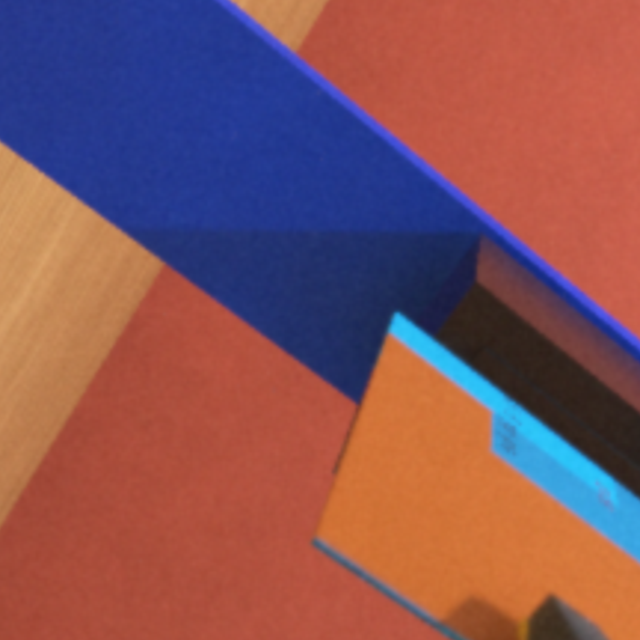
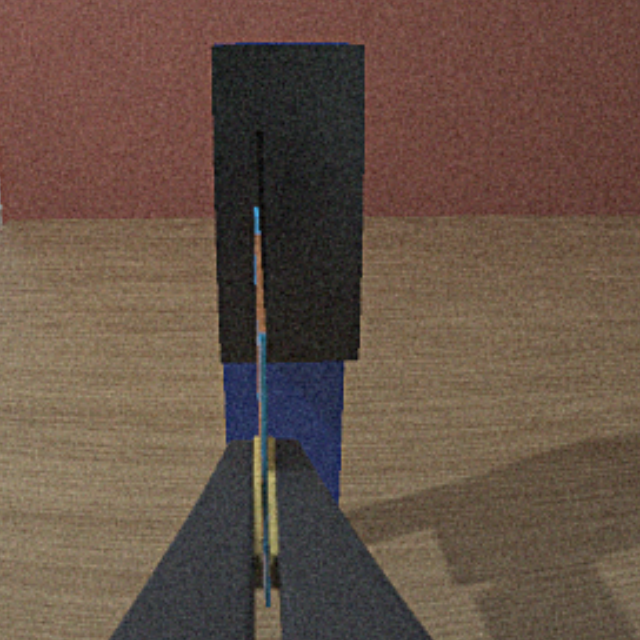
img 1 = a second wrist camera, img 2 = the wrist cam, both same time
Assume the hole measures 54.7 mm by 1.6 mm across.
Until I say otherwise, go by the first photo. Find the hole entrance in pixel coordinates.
(613,490)

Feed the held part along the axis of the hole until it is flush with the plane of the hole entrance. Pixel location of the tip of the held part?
(530,416)

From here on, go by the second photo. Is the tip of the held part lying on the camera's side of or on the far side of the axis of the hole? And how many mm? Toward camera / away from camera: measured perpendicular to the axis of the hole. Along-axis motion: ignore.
far side, 19 mm

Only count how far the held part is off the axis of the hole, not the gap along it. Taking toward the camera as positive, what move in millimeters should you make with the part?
19 mm

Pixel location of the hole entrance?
(262,234)

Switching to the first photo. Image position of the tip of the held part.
(530,418)

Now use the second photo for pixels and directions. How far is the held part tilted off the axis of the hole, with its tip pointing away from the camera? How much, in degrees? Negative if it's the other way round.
0

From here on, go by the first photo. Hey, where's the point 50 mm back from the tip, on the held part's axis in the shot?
(536,546)

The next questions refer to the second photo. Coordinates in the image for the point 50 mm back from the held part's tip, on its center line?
(261,387)

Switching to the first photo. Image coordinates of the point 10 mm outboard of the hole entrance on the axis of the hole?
(618,513)

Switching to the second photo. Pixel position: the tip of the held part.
(257,303)

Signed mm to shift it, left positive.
-2 mm

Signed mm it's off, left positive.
2 mm

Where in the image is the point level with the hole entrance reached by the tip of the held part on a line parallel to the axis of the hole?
(257,301)

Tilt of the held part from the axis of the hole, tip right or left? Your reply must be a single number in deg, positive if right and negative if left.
0

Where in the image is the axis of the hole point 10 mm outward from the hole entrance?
(262,244)

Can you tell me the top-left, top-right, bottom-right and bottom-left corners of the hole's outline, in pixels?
(257,134), (264,134), (266,326), (260,326)

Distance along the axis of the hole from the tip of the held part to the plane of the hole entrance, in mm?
2 mm
